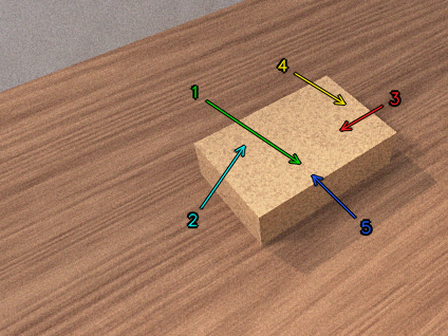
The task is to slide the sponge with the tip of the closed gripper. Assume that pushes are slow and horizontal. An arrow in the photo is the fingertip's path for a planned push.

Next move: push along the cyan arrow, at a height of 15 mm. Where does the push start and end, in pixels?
From (201, 207) to (244, 146)

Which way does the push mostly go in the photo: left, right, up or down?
up

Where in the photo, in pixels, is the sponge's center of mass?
(296, 153)

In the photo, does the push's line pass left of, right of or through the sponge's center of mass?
Left of it

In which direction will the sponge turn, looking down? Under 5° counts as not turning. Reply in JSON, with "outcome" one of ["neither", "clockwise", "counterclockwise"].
{"outcome": "clockwise"}
